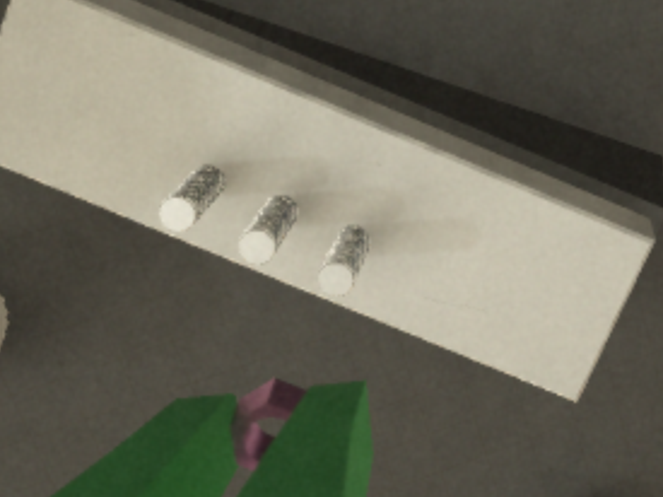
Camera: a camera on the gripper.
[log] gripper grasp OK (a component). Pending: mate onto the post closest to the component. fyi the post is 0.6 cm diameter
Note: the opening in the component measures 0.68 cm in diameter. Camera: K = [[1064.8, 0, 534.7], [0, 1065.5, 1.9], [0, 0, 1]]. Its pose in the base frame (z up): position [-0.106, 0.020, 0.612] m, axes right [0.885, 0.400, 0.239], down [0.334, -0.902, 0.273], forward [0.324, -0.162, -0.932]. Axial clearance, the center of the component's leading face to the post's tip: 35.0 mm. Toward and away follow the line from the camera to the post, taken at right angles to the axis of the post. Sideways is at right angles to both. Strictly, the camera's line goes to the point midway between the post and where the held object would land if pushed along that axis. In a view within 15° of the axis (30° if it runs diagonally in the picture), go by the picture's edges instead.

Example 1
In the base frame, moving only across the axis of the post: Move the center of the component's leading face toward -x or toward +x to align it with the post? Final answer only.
-x
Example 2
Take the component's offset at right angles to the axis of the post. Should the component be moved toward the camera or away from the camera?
toward the camera
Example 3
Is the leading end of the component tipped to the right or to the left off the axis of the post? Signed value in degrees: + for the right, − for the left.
-5
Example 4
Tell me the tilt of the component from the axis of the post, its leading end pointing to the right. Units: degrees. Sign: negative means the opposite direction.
-5
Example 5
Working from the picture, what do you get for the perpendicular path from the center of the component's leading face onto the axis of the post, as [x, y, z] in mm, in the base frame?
[-0.9, 1.7, -0.2]
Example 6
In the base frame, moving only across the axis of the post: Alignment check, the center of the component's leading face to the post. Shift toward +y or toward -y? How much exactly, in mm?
+y, 1.7 mm
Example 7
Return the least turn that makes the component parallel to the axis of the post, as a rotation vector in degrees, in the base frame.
[-5, -5, -1]
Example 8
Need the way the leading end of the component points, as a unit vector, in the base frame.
[0.19, 0.09, -0.98]
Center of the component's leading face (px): (281, 414)
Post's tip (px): (335, 279)
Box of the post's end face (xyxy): [317, 262, 353, 297]
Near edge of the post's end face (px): (342, 264)
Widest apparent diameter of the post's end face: 37 px
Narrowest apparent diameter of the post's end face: 34 px
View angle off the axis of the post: 27°
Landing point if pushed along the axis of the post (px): (336, 291)
